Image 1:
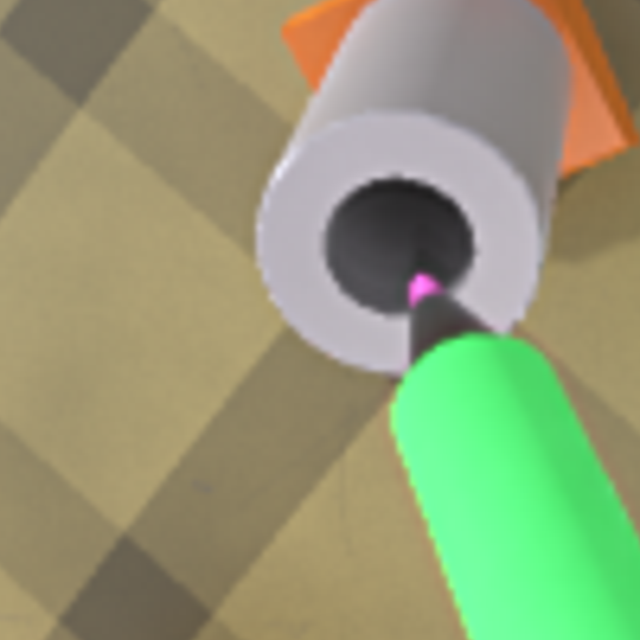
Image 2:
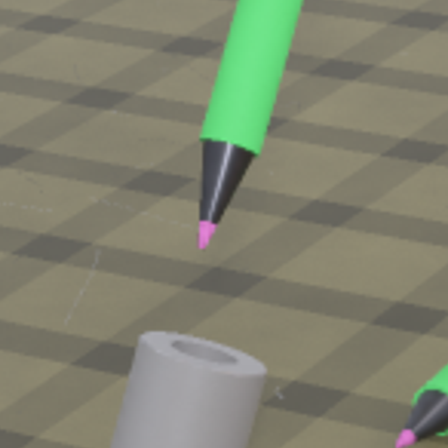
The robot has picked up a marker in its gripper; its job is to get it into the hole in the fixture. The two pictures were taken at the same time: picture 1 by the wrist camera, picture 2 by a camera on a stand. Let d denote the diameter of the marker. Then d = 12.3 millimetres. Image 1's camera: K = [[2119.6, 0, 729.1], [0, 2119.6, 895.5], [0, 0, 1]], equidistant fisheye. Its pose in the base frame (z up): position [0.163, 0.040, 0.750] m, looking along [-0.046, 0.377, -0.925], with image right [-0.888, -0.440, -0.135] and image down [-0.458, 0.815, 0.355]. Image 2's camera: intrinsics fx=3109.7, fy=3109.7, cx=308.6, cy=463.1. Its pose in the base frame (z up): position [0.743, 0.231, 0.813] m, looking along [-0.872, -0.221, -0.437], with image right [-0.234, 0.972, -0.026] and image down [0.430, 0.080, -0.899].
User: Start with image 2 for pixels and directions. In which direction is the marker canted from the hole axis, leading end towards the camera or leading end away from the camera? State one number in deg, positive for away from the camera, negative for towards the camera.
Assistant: -18
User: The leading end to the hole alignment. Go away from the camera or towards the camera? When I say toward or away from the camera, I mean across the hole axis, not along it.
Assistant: towards
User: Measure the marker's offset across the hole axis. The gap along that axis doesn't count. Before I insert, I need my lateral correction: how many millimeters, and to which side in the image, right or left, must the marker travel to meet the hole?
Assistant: 6 mm, right
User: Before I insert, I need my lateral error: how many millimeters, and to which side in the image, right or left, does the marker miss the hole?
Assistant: 6 mm, left
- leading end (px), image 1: (421, 281)
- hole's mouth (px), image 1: (398, 248)
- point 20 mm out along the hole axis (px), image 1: (367, 343)
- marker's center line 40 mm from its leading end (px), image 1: (542, 558)
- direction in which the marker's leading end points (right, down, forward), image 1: [-0.31, -0.67, 0.67]
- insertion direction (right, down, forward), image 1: [-0.01, -0.65, 0.76]
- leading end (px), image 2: (201, 248)
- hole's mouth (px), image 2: (204, 352)
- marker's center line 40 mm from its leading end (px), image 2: (255, 54)
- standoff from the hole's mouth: 19 mm
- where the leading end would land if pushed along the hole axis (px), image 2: (175, 341)
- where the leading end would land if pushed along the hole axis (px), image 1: (447, 194)
